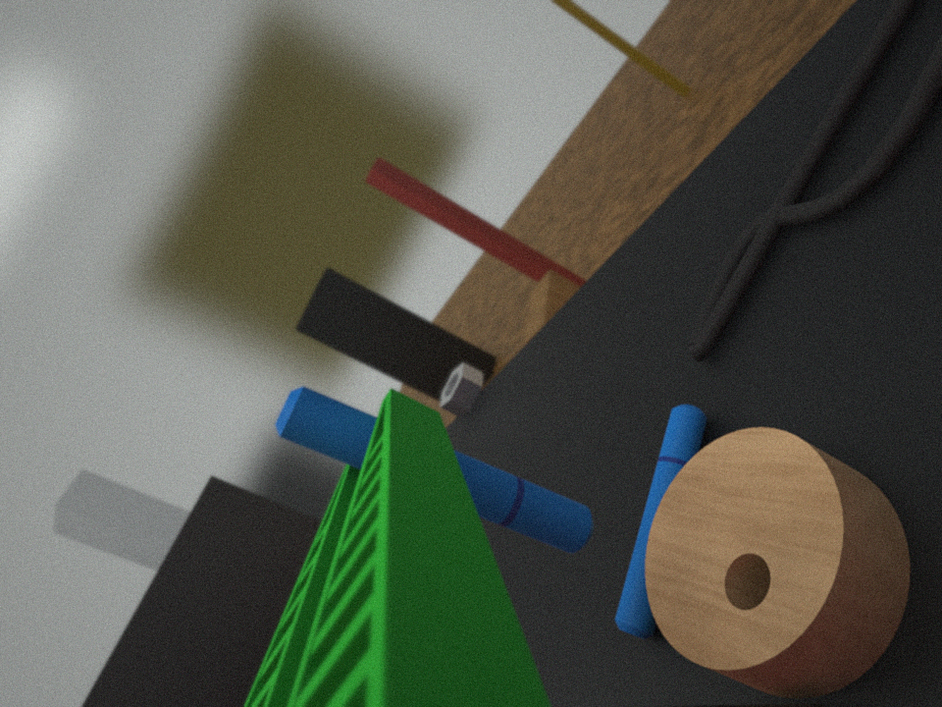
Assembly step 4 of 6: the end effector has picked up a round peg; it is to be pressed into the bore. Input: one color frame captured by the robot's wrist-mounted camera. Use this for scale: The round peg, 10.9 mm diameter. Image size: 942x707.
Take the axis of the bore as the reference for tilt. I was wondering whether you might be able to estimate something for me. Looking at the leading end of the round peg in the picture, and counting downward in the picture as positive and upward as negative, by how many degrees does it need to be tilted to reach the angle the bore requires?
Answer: +2°

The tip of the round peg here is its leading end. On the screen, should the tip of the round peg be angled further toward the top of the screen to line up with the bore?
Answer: No

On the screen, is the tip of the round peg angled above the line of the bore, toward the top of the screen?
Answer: Yes

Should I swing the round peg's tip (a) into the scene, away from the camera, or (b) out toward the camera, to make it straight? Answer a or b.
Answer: a

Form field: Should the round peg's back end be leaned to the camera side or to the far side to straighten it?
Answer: The back end should be leaned 2° to the camera side.

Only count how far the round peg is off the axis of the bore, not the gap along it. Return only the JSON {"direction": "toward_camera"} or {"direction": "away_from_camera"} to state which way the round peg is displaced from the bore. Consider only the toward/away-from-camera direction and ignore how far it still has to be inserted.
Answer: {"direction": "away_from_camera"}
